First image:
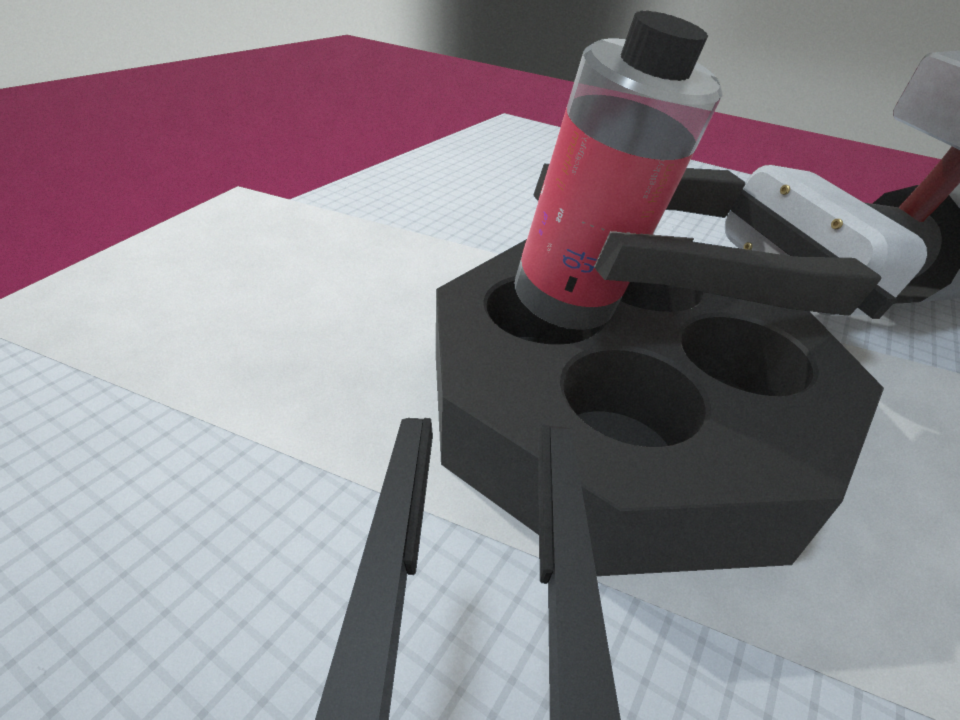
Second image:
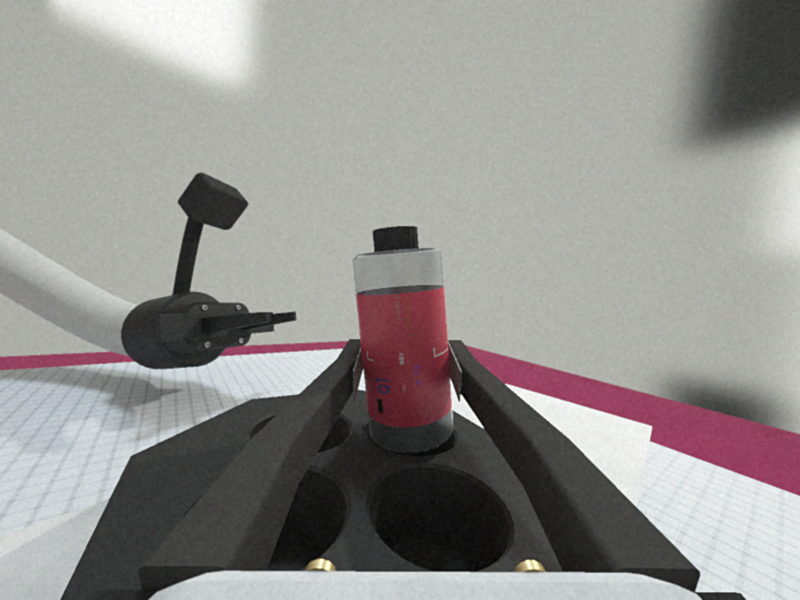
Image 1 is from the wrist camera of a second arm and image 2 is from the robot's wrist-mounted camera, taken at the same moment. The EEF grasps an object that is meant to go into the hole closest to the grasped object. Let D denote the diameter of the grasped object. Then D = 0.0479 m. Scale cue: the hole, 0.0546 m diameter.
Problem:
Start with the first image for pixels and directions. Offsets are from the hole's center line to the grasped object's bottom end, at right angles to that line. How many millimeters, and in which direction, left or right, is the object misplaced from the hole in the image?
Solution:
8 mm, right

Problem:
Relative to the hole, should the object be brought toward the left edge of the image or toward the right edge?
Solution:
It should be brought toward the left edge.

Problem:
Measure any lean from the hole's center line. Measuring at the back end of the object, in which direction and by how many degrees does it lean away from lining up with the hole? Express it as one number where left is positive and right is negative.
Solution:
-9°

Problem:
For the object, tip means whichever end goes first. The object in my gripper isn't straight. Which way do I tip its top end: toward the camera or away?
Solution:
Away from the camera.

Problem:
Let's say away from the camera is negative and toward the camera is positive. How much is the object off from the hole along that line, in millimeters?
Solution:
-5 mm

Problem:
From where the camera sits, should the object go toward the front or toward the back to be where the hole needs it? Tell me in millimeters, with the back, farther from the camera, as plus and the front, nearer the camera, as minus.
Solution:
-5 mm
